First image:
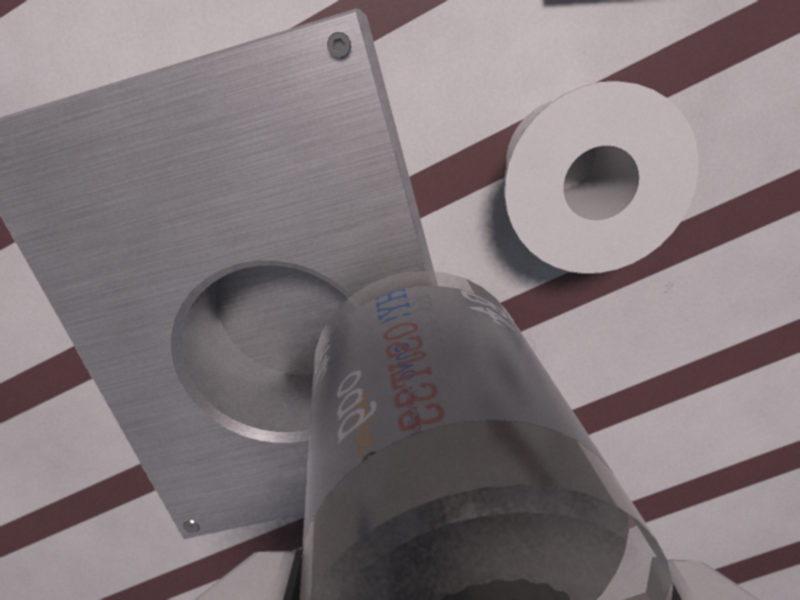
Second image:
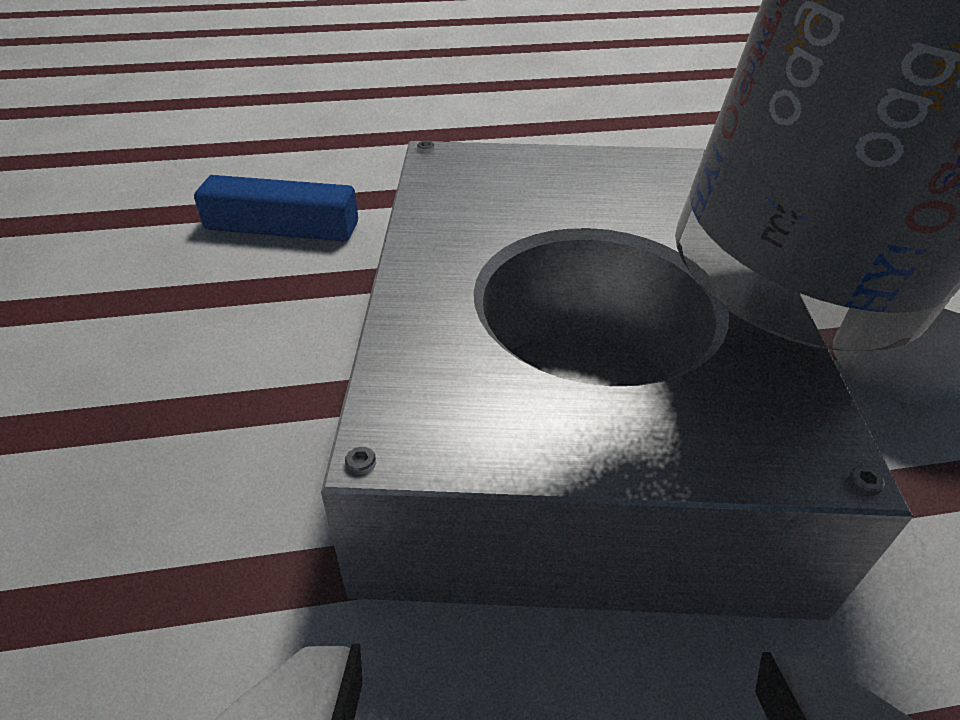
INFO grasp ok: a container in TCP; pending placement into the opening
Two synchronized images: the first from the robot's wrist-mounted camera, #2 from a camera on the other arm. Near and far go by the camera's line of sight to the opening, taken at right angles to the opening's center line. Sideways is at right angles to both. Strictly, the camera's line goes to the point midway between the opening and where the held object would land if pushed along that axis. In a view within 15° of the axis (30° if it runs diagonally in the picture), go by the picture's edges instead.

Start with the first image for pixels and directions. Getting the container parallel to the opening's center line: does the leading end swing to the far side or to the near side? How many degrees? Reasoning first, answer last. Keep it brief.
Leading end at (417, 363)
50 mm back along its center line: (461, 527)
If it were straight, that would be at (427, 528)
The difference has a component of 5.0 px to the near side
At about 5.05 px/mm, that's 5.0 / 5.05 = 1.0 mm
Its back end leans asin(1.0 / 50) = 1° that way, so its leading end points to the far side
=> near side, 1°
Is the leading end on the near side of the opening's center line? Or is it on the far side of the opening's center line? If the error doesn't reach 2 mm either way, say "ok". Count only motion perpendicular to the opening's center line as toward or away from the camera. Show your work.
The first image: leading end at (417, 363), opening at (275, 358)
The second image: leading end at (795, 270), opening at (599, 296)
Let g be the gap along the axis, d the offset away from the first image's camera, and s the offset to the right in the first image
s ≈ 33.9 mm
In the first image it looks -9.8 mm out along the axis: 0.53 g + 0.83 d - 0.18 s = -9.8
In the second image it looks 10.5 mm out along the axis: 0.8 g - 0.59 d - 0.15 s = 10.5
Solving: g = 11.0 mm, d = -11.5 mm
=> near side
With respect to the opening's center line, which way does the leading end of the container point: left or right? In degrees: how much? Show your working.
Leading end at (417, 363)
50 mm back along its center line: (461, 527)
If it were straight, that would be at (427, 528)
The difference has a component of 32.8 px right
At about 6.44 px/mm, that's 32.8 / 6.44 = 5.1 mm
Its back end leans asin(5.1 / 50) = 6° that way, so its leading end points left
=> left, 6°
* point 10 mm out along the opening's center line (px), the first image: (267, 379)
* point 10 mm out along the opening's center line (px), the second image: (605, 256)
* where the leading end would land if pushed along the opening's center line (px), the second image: (776, 316)
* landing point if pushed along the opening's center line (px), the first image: (416, 340)
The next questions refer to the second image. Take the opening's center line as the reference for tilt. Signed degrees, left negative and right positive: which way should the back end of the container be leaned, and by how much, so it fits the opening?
-6°
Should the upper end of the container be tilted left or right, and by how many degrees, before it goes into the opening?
Left, 6 degrees
